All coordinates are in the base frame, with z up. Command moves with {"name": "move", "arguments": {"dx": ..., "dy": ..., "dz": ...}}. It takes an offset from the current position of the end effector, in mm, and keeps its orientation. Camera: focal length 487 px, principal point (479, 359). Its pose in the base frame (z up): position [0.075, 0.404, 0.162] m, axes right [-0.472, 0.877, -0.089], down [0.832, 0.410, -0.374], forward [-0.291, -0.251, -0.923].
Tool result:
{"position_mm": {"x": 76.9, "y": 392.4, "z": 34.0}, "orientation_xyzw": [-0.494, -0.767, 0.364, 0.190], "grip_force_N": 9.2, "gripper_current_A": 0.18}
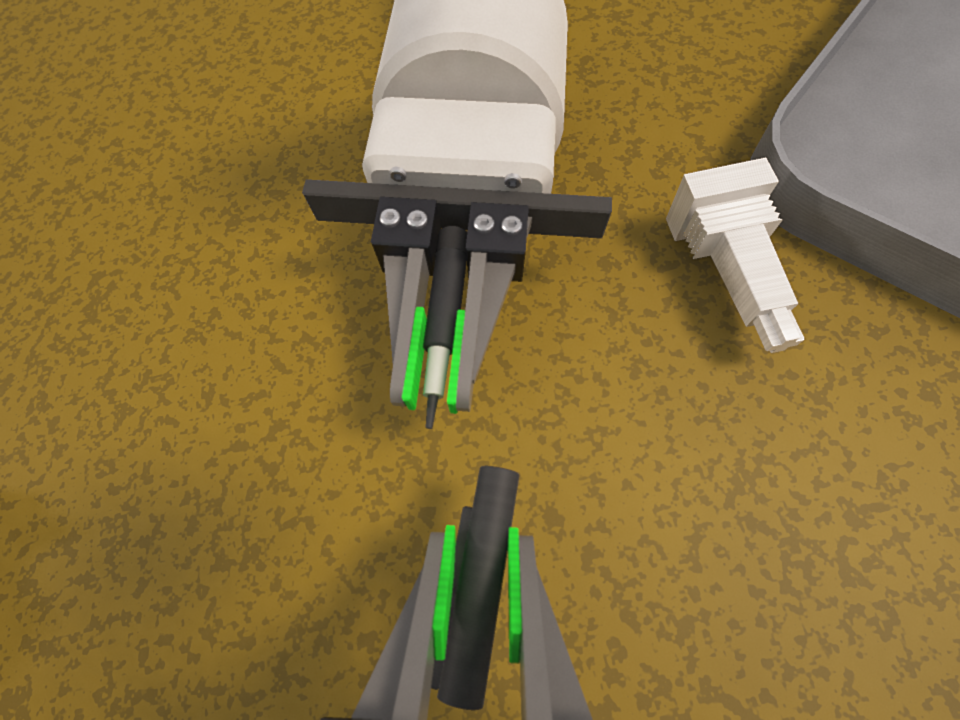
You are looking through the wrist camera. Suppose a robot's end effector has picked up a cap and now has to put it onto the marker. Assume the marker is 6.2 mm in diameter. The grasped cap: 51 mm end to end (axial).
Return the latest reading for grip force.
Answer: 9.2 N
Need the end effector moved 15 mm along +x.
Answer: {"name": "move", "arguments": {"dx": 15.0, "dy": 0.0, "dz": 0.0}}
